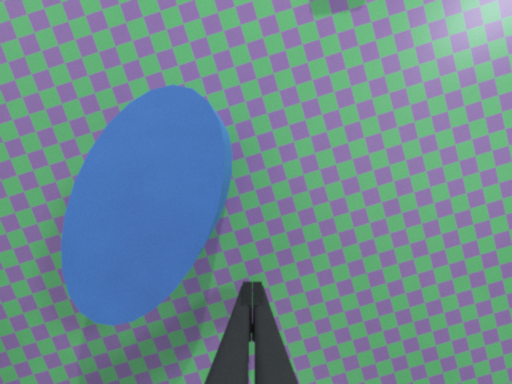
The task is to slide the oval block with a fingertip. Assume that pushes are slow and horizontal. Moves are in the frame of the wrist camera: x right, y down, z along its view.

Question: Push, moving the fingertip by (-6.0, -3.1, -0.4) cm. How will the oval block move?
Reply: It slides, and turns clockwise by about 35° (seen from above).

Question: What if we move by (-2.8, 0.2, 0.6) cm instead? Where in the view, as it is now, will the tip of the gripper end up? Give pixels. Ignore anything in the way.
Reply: (202, 296)
